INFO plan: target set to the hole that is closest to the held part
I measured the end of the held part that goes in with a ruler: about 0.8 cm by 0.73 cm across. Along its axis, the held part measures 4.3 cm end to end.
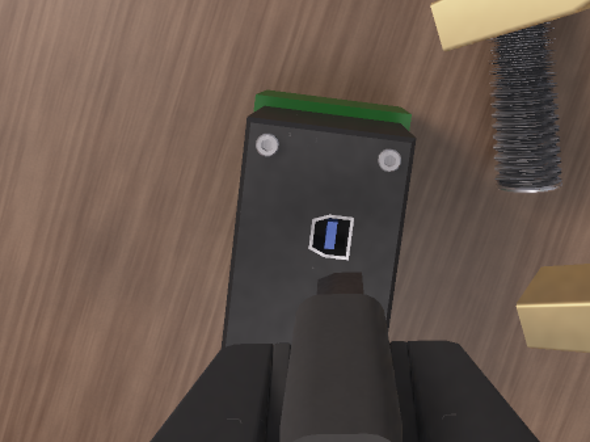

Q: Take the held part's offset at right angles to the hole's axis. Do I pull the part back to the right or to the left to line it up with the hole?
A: left
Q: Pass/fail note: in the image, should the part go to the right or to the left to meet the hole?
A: To the left
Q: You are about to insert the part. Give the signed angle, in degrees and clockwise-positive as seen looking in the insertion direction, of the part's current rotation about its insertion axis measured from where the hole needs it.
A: -8°
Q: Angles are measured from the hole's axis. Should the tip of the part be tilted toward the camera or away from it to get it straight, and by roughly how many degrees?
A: Away from the camera, 4°
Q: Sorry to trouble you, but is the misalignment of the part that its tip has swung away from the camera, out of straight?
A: No
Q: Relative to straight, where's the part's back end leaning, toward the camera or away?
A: It's leaning away from the camera.
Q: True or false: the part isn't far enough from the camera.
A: True
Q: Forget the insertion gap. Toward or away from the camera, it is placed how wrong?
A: Too much toward the camera
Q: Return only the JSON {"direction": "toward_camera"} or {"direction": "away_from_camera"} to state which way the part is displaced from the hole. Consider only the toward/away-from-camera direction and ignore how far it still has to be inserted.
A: {"direction": "toward_camera"}
